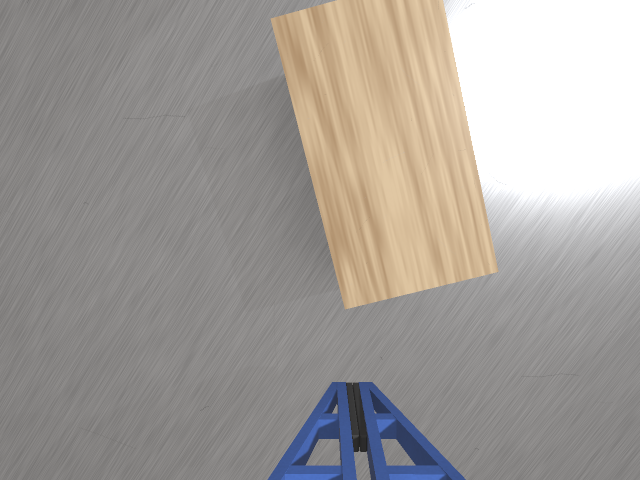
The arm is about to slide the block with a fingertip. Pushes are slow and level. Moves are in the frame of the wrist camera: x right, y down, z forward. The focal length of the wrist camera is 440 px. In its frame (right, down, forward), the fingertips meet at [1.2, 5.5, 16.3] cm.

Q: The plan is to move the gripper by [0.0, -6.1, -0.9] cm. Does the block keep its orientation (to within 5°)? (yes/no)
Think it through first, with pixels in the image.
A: The push goes from [352, 388] to [353, 223].
In the image, it goes mostly up.
The center of mass is at [375, 155]. Projected to the push's height, it's at [385, 151].
The push's line passes left of the center of mass.
Pushing up, left of the center of mass, turns it clockwise.
Answer: no

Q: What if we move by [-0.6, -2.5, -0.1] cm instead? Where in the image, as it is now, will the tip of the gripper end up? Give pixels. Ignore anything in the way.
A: [334, 320]

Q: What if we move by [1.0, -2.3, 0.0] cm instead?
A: [378, 325]
